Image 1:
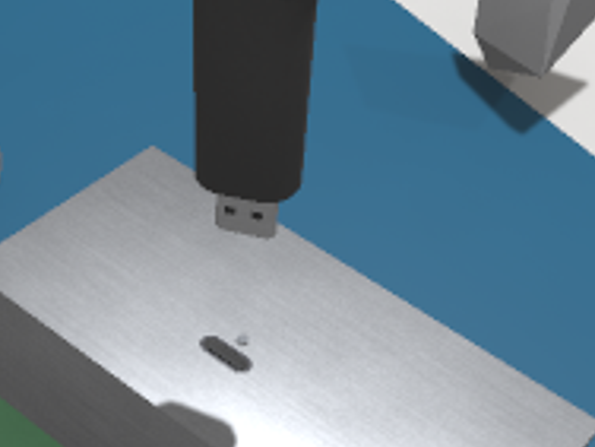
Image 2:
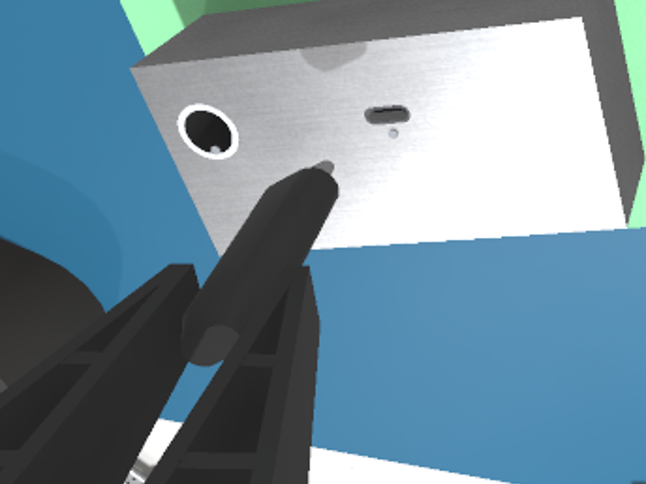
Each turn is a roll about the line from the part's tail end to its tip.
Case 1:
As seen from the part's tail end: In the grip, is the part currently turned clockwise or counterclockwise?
counterclockwise
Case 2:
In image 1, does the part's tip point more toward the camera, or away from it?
away
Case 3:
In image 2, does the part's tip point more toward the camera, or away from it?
away
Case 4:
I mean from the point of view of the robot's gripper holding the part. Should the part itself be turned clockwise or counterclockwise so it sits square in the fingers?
clockwise
